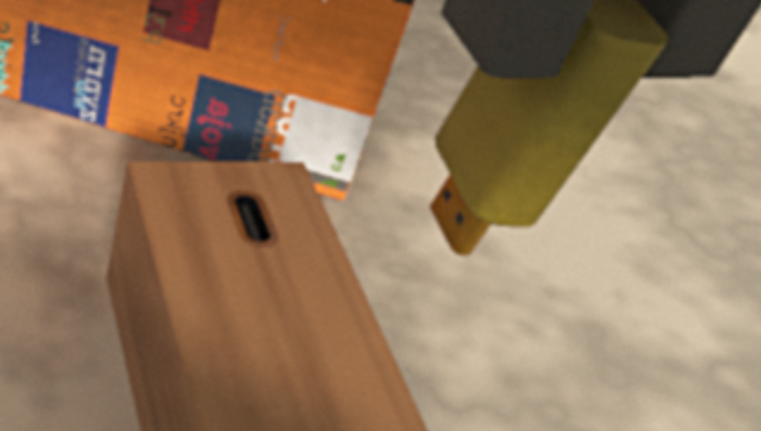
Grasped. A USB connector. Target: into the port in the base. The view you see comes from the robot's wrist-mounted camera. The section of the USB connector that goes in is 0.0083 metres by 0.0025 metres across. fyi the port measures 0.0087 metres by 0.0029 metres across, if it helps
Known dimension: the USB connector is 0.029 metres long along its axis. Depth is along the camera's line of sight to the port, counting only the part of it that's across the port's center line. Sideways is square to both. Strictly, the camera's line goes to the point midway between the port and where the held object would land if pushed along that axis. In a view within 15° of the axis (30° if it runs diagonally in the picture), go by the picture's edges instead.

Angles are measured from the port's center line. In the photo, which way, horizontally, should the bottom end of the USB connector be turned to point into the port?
Right
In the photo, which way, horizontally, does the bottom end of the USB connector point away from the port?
Left
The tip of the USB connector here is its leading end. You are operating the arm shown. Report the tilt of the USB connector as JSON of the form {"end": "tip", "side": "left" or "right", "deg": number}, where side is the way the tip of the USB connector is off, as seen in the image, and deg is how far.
{"end": "tip", "side": "left", "deg": 8}
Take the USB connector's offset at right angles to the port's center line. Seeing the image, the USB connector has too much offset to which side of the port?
The right
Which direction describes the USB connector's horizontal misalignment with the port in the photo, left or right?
Right
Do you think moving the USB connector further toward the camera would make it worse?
Yes
